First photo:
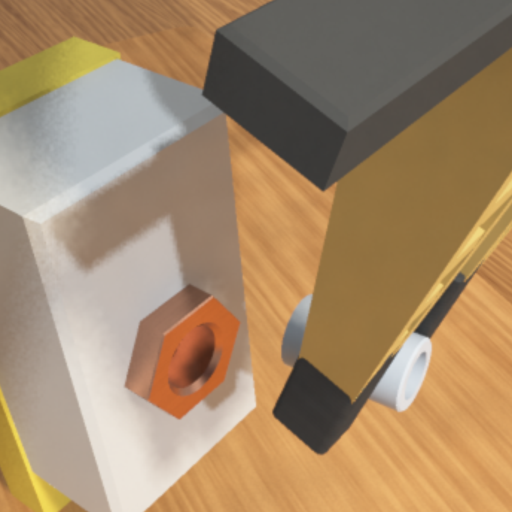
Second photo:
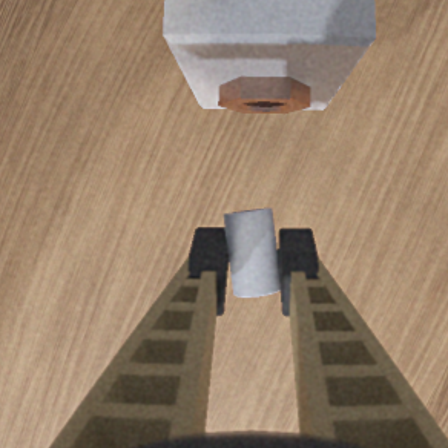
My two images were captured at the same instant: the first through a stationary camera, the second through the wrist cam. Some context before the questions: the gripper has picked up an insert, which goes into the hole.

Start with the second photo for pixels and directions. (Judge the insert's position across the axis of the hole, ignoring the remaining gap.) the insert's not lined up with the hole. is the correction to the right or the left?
to the right
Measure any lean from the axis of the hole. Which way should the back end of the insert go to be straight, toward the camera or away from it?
Toward the camera, by 2.3°.
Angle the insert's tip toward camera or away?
away
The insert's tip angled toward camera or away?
toward
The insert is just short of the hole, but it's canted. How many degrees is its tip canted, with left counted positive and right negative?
+7.5°
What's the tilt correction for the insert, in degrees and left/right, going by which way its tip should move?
7.5° right
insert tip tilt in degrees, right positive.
-7.5
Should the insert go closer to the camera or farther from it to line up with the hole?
Farther
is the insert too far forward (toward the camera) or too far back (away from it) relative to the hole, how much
too far forward, 33.1 mm
